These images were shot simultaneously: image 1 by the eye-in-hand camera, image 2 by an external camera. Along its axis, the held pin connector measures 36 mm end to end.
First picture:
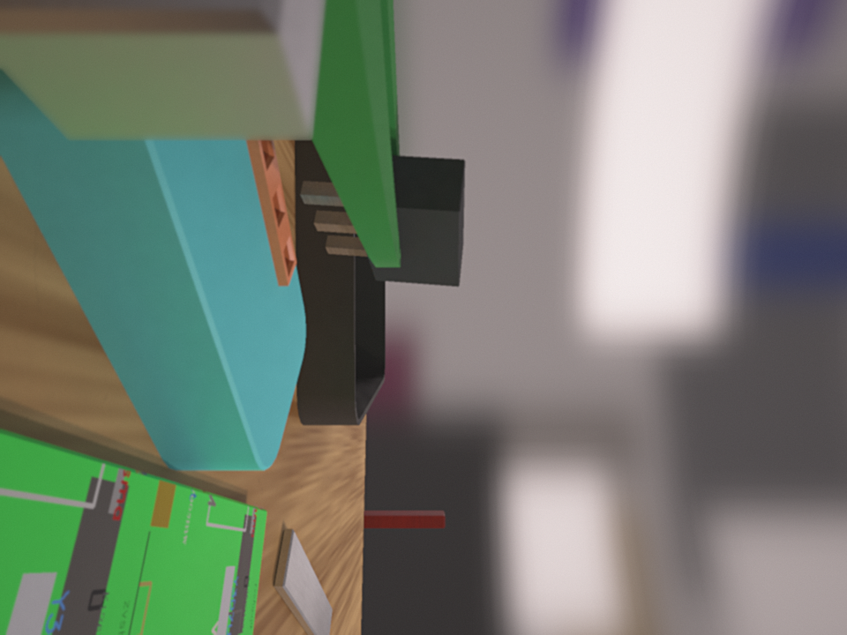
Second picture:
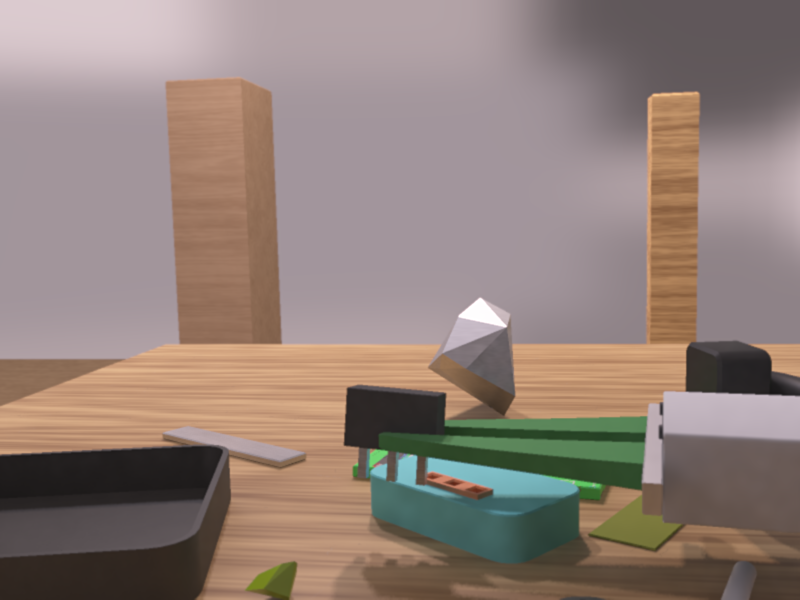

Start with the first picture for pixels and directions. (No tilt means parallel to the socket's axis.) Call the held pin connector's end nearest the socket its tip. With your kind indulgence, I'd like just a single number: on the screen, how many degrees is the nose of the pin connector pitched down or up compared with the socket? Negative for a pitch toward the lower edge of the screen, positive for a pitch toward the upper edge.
+4°
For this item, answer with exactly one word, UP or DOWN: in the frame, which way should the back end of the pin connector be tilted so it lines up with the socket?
UP
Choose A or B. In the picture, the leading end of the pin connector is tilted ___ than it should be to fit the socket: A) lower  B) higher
B
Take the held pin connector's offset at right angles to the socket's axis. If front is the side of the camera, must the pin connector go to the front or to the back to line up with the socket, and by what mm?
To the front, 24.6 mm.
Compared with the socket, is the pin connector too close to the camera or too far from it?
Too far
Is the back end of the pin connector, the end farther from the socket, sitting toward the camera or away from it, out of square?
Toward the camera
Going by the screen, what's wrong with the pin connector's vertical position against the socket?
It's low
